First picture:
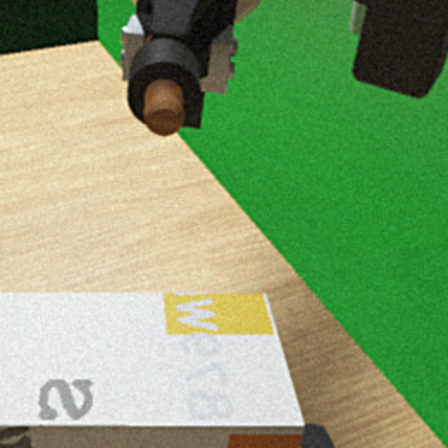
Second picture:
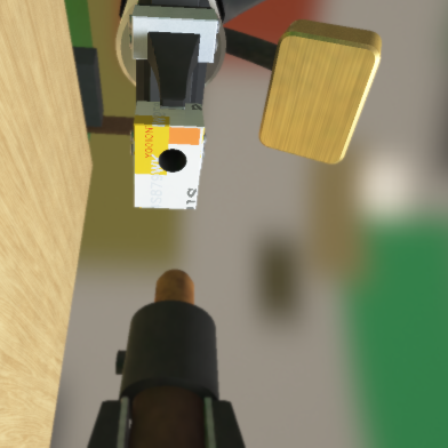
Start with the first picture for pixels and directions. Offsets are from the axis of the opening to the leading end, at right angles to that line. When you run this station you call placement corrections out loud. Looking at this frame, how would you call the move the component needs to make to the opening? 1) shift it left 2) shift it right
1
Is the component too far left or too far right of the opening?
right
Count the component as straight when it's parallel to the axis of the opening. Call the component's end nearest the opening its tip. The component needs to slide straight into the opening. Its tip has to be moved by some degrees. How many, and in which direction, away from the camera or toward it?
3 degrees, away from the camera.
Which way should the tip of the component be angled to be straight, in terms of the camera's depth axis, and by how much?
Away from the camera, 3°
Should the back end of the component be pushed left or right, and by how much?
Left, 4°
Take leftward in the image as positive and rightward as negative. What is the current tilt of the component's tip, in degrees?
4°
